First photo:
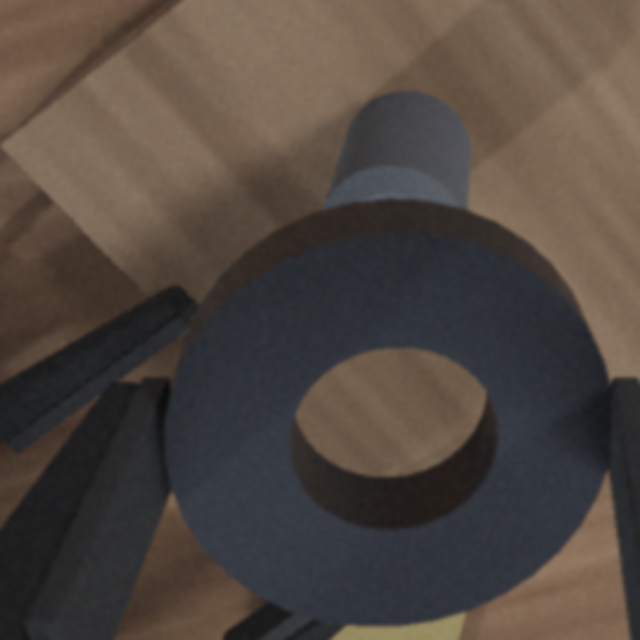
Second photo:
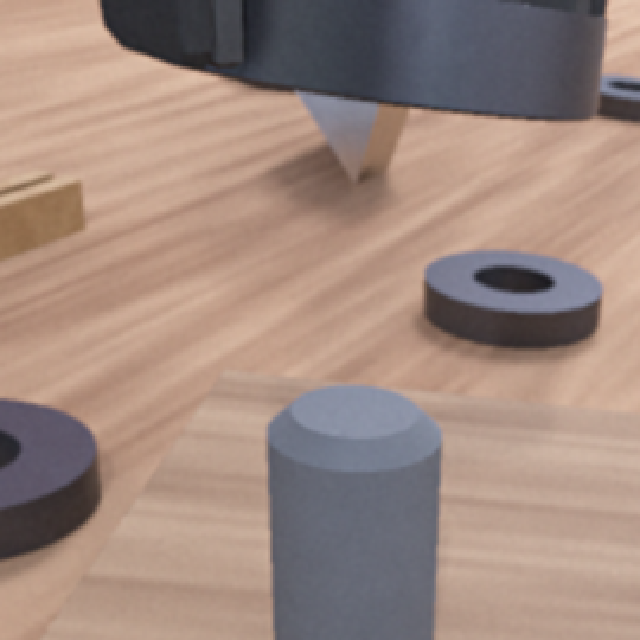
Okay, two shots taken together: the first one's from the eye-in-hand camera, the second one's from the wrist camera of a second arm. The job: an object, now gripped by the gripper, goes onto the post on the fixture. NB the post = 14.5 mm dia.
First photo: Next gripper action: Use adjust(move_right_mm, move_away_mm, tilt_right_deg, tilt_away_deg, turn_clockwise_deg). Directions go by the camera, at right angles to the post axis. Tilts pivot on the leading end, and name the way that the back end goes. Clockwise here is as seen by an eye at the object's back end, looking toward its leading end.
adjust(-2.1, 0.2, -7, 5, 0)
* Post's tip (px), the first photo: [390, 242]
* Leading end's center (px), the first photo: [390, 392]
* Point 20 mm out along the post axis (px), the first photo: [370, 350]
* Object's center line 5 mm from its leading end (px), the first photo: [393, 426]
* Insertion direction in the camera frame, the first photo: [0.00, -0.38, 0.92]
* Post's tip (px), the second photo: [355, 410]
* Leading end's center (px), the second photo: [379, 86]
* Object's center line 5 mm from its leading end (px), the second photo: [384, 13]
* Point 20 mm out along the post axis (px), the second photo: [356, 169]
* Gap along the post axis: 26 mm
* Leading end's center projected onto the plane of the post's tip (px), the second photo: [376, 404]
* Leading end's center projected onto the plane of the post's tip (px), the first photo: [412, 244]
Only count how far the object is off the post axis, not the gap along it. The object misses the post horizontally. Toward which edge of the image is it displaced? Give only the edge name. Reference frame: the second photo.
right
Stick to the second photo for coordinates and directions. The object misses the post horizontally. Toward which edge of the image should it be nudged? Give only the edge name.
left
